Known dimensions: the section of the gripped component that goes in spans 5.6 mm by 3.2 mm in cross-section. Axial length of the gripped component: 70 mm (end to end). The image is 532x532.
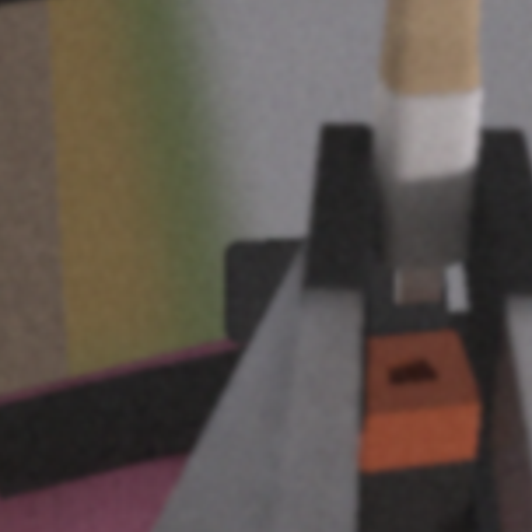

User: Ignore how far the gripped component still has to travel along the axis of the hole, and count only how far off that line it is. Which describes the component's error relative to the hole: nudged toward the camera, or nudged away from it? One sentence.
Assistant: It's nudged away from the camera.
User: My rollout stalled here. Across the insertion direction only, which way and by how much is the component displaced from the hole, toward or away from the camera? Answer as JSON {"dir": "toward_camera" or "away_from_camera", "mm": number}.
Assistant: {"dir": "away_from_camera", "mm": 3.2}
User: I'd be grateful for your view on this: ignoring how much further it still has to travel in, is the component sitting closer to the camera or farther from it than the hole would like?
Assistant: farther
